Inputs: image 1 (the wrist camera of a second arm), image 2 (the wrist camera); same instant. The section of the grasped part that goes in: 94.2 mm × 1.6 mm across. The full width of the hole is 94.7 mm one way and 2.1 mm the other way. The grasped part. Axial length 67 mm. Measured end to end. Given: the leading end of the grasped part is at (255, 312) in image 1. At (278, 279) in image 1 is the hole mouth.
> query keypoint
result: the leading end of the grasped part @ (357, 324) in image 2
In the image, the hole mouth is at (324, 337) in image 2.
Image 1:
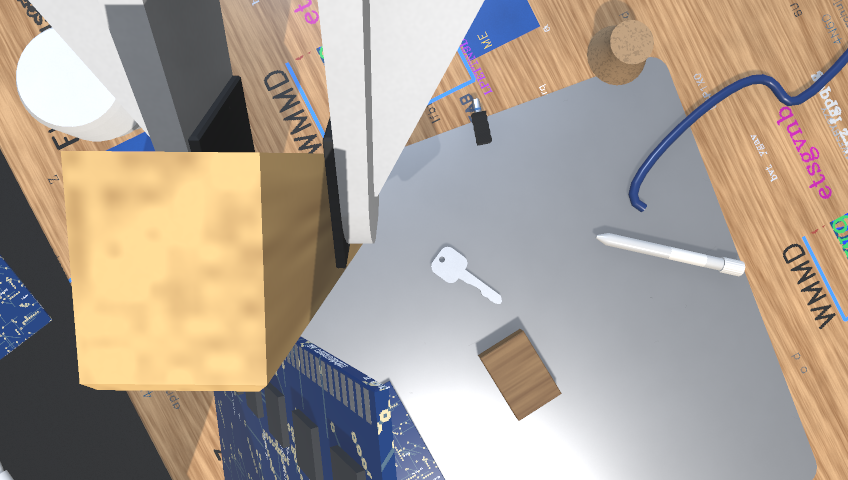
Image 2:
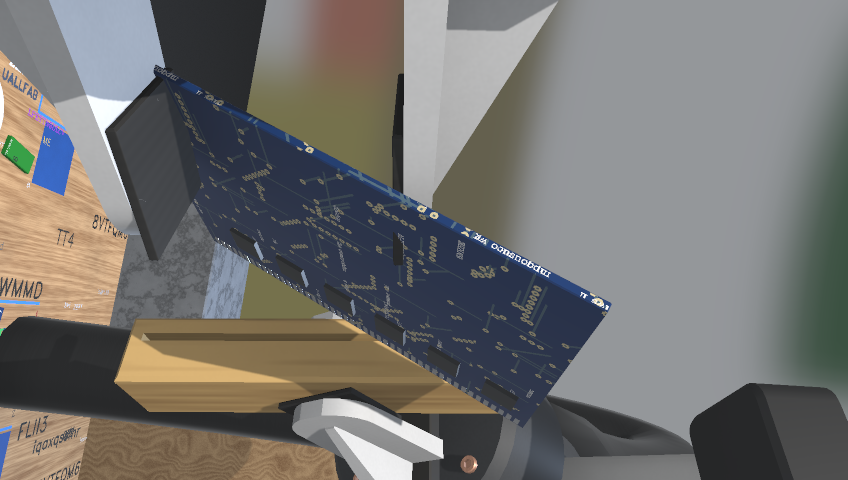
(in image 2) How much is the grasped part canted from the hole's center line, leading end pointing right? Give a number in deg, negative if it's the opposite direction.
0
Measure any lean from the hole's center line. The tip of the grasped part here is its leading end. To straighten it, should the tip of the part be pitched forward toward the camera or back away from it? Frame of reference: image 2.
The tip should be pitched forward toward the camera.
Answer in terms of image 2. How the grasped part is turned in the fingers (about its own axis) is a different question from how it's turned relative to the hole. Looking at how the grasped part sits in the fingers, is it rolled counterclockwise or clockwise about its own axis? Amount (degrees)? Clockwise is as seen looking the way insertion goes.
Clockwise, 31°
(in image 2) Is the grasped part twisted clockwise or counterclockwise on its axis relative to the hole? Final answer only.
Clockwise
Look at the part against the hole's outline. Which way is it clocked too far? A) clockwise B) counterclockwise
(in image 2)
A
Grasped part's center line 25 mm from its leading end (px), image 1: (271, 453)
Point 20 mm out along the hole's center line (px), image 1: (281, 383)
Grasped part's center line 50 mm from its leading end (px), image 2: (336, 217)
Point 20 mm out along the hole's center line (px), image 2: (311, 298)
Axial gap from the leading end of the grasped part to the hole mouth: 3.8 mm
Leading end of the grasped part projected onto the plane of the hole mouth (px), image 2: (359, 331)
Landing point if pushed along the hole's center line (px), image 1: (254, 290)
